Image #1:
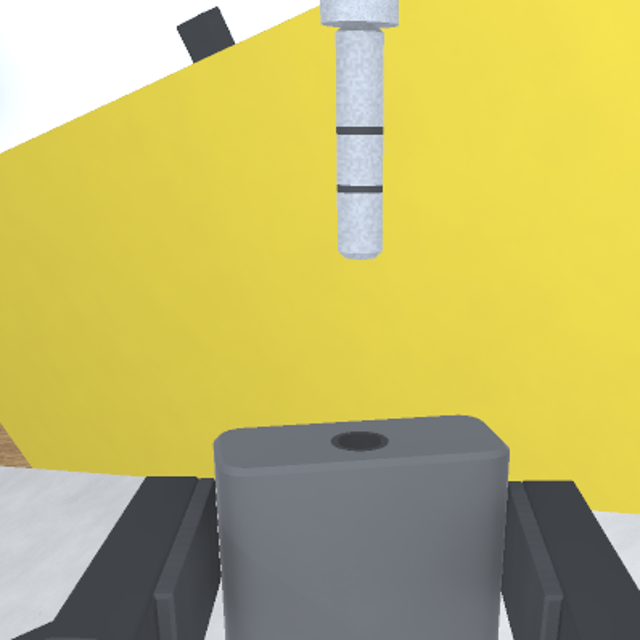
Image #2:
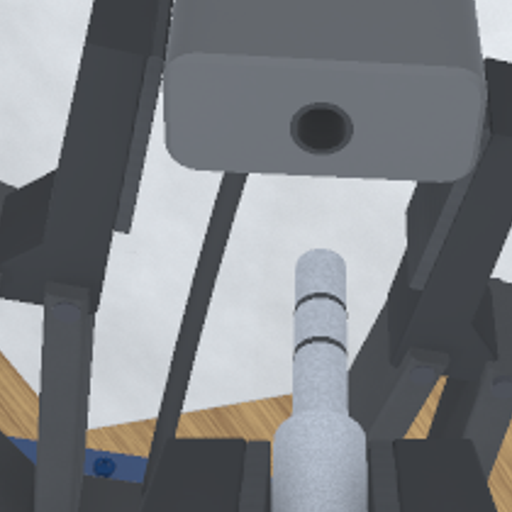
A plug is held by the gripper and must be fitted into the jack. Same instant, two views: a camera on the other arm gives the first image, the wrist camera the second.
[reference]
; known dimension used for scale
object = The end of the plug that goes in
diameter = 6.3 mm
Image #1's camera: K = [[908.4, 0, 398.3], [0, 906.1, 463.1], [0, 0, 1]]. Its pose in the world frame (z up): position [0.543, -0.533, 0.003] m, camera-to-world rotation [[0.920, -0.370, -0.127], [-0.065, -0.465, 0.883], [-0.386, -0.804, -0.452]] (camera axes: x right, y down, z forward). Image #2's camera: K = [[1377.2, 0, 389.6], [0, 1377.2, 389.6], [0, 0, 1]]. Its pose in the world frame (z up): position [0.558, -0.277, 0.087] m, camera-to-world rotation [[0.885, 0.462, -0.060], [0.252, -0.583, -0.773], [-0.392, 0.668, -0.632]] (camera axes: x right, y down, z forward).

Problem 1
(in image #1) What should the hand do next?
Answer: It's lined up and straight, so slide it straight in.
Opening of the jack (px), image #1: (359, 441)
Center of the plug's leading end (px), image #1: (360, 257)
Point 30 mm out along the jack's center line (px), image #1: (359, 242)
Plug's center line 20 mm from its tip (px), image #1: (359, 106)
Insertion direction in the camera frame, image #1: [-0.01, 0.93, 0.36]
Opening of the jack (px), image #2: (321, 129)
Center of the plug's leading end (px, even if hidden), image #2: (320, 263)
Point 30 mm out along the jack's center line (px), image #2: (320, 272)
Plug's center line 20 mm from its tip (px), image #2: (320, 376)
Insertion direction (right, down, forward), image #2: [-0.03, -0.73, 0.69]
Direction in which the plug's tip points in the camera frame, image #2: [-0.03, -0.72, 0.69]
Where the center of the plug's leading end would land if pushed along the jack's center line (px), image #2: (321, 130)
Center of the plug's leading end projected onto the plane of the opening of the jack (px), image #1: (360, 441)
